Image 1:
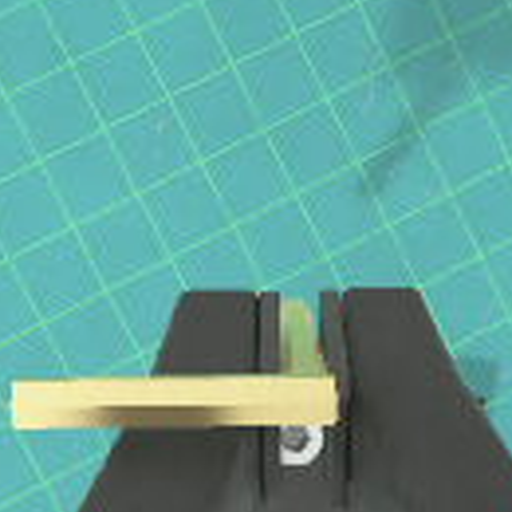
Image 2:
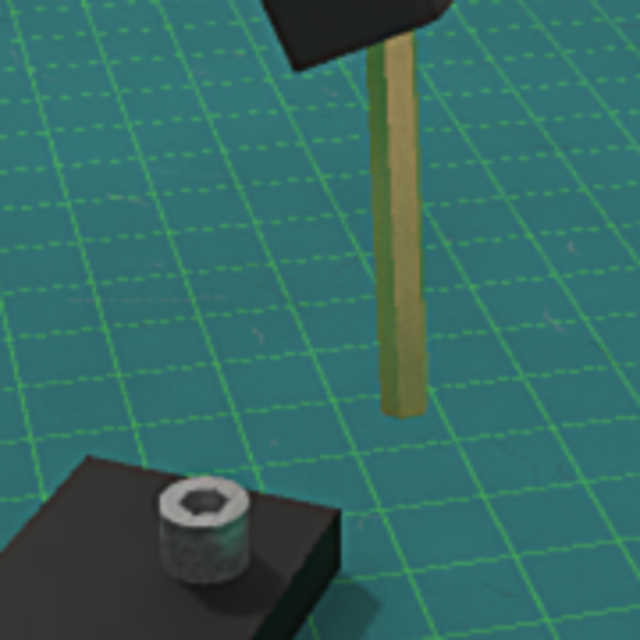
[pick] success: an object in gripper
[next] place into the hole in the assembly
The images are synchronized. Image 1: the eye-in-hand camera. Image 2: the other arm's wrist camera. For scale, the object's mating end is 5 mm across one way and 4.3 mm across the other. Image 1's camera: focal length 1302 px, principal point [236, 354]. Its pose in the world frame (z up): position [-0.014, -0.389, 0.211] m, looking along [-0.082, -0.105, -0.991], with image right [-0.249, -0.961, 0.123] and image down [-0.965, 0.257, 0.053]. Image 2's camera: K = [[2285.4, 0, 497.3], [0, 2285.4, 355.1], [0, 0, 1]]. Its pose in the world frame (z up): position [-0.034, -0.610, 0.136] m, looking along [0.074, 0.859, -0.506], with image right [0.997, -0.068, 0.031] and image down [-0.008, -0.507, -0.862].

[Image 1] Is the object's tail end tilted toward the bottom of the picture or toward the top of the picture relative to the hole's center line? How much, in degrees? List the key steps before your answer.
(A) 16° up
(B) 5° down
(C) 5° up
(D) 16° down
Tip at [294, 313]
50 mm back along its center line: [301, 359]
If it were straight, that would be at [368, 323]
The difference has a component of 35.7 px toward the bottom of the picture
At about 8.9 px/mm, that's 35.7 / 8.9 = 4.0 mm
Its tail end leans asin(4.0 / 50) = 5° that way, so its tip points toward the top of the picture
Answer: B
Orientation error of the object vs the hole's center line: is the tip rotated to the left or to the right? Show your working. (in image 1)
Tip at [294, 313]
50 mm back along its center line: [301, 359]
If it were straight, that would be at [368, 323]
The difference has a component of 66.0 px to the left
At about 8.76 px/mm, that's 66.0 / 8.76 = 7.5 mm
Its tail end leans asin(7.5 / 50) = 9° that way, so its tip points to the right
Answer: Right
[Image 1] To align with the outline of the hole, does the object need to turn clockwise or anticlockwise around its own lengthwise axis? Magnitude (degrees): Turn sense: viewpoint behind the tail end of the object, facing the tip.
Clockwise, 9°
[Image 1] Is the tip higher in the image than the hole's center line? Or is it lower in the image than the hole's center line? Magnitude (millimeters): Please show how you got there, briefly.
Tip at [294, 313], hole at [295, 437]
Gap along the axis ≈ 12.3 mm
Pushed straight in, it lands at [281, 311]
Its miss has a component of 126.1 px toward the top of the picture
Scale that way ≈ 6.23 px/mm
Offset = 126.1 / 6.23 = 20.2 mm
Answer: Higher, 20.2 mm
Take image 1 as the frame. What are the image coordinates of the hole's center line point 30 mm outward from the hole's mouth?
[331, 463]
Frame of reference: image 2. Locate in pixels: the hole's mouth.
[203, 501]
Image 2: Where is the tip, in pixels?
[405, 411]
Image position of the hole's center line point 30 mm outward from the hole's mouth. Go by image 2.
[192, 238]
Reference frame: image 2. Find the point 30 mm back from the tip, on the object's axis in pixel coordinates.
[393, 114]
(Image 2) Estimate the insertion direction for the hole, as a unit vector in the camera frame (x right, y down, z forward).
[-0.03, 0.86, 0.51]
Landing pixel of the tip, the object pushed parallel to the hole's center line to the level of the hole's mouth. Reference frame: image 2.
[404, 515]
